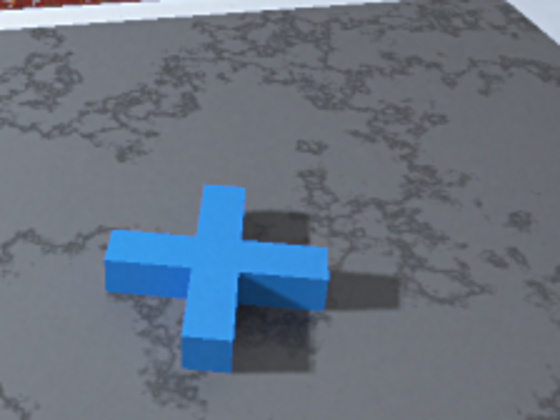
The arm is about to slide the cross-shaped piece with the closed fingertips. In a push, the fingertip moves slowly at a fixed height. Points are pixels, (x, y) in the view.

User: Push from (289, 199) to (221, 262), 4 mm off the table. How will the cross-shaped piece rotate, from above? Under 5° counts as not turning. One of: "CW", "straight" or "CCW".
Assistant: CCW
